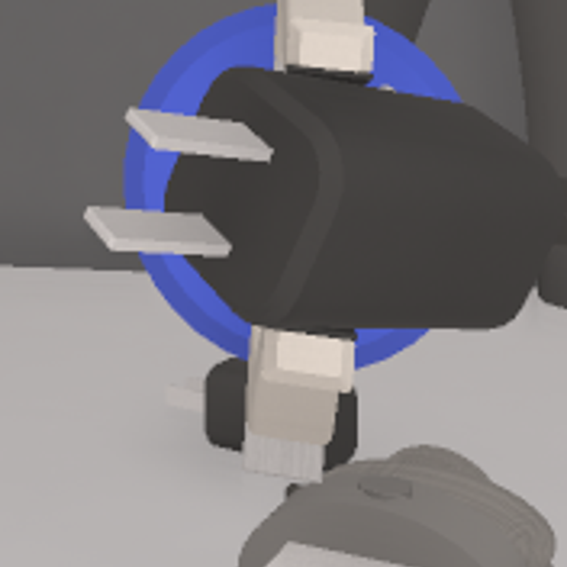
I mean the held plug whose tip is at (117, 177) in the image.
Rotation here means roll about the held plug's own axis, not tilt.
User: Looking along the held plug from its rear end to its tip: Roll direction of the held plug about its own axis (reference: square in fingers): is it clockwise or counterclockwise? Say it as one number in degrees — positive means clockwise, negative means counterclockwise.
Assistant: -26
